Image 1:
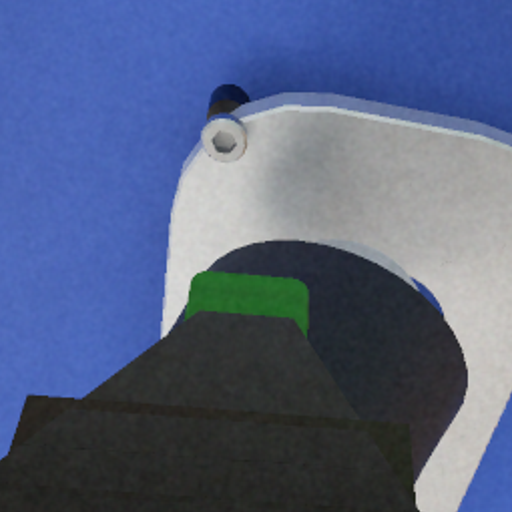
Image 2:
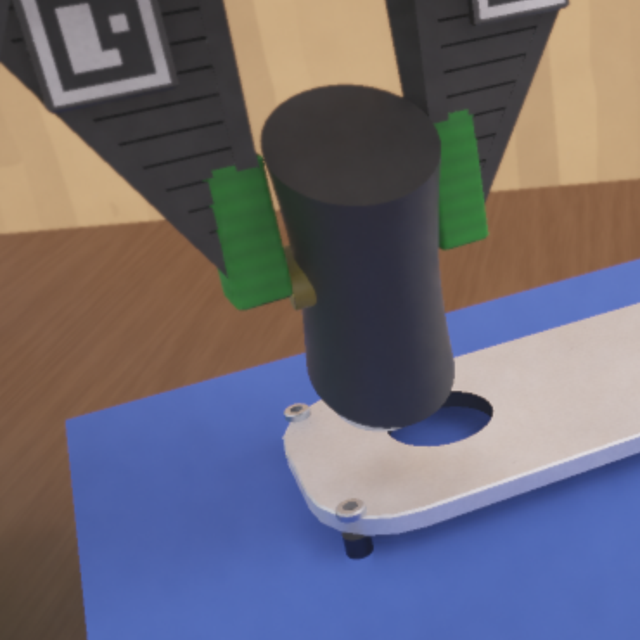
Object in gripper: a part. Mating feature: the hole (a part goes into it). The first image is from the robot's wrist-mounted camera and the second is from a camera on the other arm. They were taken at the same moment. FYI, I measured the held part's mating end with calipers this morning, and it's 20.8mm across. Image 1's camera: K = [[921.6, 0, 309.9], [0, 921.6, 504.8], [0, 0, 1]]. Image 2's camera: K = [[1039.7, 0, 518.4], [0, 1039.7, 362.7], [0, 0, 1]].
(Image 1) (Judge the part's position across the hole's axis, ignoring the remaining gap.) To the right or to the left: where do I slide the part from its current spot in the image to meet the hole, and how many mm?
To the right, 2.5 mm

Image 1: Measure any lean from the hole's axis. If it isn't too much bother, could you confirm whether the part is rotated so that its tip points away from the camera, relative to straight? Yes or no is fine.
Yes

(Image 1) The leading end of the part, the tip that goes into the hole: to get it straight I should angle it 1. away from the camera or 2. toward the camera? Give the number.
2

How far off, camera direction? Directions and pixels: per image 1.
12.2 mm too close to the camera.

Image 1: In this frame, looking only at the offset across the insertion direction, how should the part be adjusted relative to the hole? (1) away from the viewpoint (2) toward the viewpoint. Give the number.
1

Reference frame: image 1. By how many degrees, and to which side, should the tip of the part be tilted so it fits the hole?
18.1° to the left
